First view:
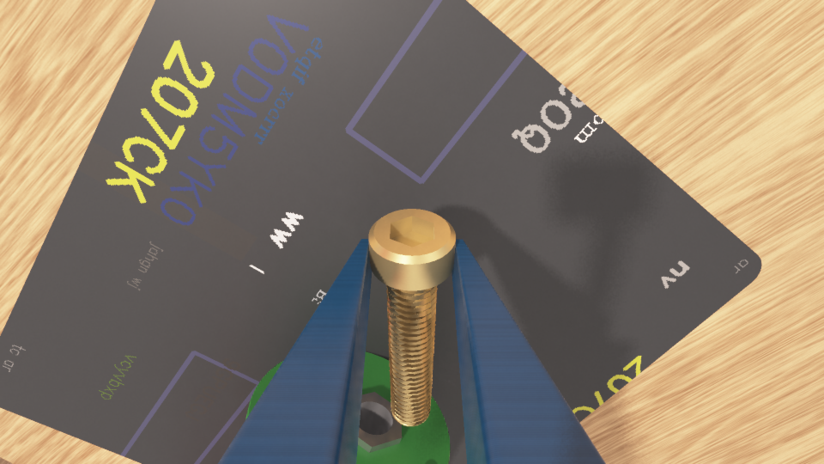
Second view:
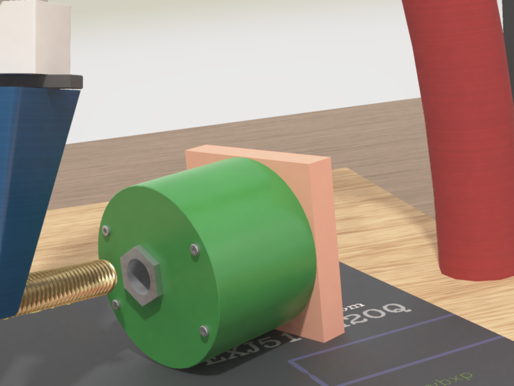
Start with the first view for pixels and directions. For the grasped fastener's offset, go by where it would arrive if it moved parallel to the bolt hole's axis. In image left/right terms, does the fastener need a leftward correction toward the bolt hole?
Yes
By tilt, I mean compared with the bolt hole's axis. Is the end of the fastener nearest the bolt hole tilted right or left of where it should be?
right
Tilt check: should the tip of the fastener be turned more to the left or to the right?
left
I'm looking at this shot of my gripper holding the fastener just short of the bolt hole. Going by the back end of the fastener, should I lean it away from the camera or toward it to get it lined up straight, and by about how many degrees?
Away from the camera, 16°
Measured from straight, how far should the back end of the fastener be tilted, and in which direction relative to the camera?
16°, away from the camera
